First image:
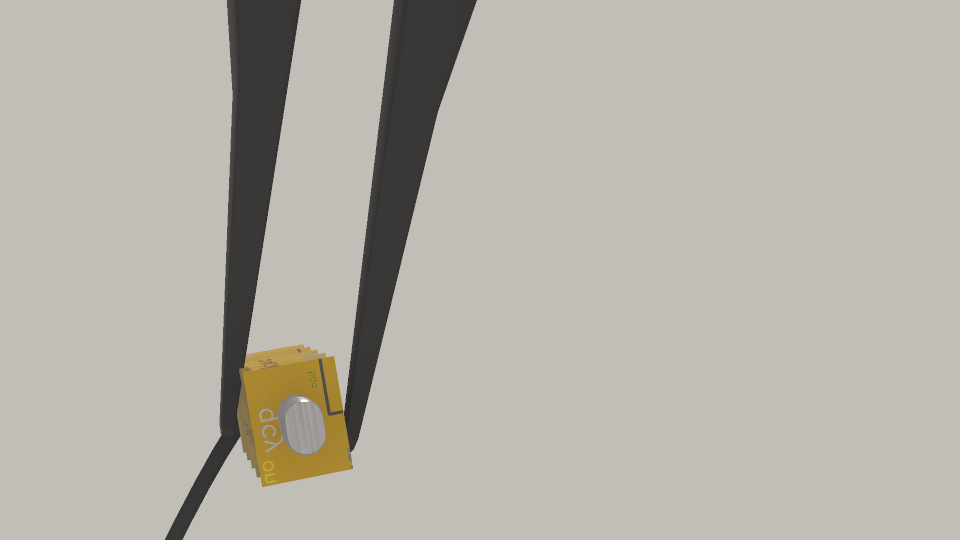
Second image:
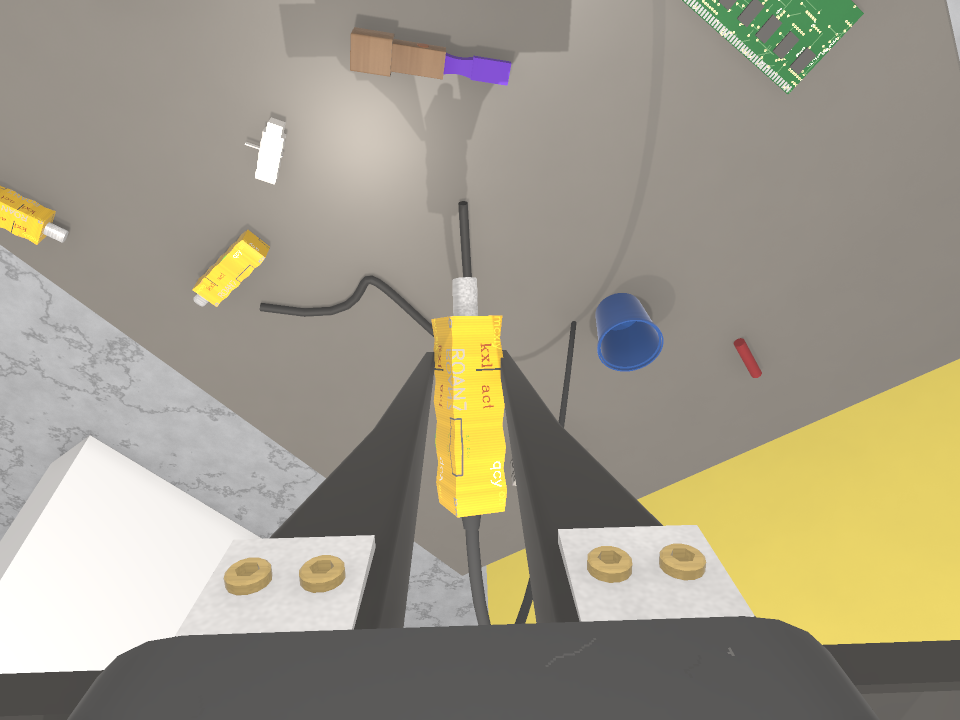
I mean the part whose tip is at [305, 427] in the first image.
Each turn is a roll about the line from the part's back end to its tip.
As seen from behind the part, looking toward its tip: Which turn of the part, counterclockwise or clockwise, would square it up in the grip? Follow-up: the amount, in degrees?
Counterclockwise, 19°
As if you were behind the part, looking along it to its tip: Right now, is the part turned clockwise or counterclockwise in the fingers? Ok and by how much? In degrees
Clockwise, 19°
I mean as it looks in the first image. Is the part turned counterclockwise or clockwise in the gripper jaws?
Counterclockwise
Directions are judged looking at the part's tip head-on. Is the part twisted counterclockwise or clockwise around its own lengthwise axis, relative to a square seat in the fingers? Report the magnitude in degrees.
Counterclockwise, 19°
